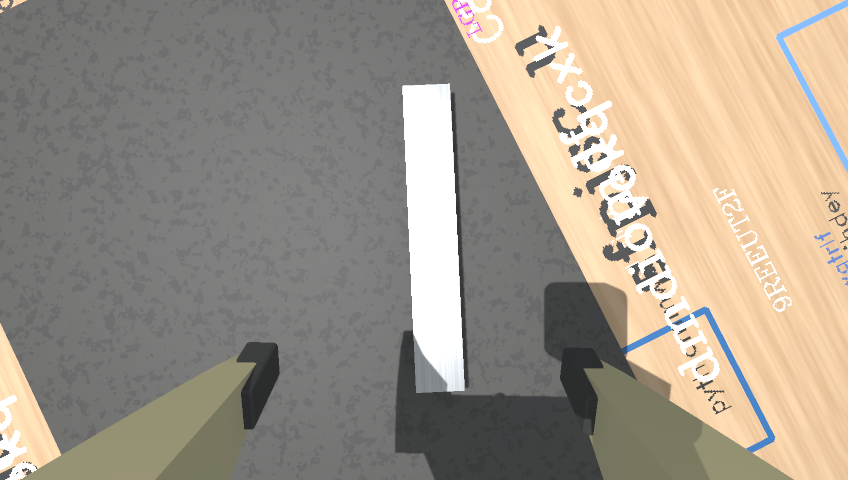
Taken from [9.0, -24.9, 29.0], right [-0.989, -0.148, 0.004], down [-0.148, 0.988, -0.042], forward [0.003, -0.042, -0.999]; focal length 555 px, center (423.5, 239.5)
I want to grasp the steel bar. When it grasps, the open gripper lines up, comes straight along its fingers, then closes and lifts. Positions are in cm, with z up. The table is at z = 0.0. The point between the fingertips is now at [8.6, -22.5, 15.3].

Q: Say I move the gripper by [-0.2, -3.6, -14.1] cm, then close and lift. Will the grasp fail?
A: No
